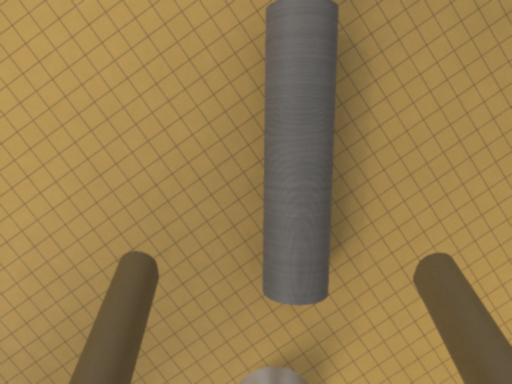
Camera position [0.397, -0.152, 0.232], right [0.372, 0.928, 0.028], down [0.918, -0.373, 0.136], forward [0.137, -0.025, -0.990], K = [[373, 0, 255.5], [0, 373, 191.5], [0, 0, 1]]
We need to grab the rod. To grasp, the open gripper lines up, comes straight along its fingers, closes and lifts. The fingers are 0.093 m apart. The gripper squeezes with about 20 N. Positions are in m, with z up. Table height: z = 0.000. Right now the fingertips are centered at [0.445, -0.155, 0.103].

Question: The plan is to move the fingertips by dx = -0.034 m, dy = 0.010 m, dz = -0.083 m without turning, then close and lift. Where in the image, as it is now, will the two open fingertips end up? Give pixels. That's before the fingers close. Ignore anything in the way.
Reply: [183, 159] and [347, 161]

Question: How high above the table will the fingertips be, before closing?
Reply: 0.020 m

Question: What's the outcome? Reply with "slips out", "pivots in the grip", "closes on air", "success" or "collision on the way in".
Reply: success
